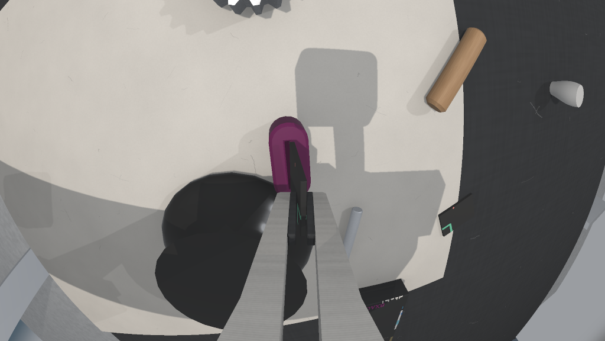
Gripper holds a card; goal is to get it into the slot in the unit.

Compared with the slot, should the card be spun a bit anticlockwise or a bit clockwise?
anticlockwise

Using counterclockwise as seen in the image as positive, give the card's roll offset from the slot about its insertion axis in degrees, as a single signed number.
-3

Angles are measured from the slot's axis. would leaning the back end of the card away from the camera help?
no

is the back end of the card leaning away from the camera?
yes

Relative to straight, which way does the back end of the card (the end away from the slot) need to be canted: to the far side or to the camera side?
Camera side

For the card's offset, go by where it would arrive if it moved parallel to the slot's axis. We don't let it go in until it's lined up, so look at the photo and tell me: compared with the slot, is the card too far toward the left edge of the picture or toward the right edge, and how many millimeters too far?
Toward the right edge, 1.2 mm

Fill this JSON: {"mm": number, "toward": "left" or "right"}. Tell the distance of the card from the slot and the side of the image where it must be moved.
{"mm": 1.2, "toward": "left"}

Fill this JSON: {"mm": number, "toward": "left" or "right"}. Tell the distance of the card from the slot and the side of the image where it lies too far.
{"mm": 1.2, "toward": "right"}

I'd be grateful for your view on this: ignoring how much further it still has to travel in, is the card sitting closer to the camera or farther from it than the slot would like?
closer

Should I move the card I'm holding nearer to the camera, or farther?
I should move it farther.

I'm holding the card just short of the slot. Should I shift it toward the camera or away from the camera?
I should shift it away from the camera.
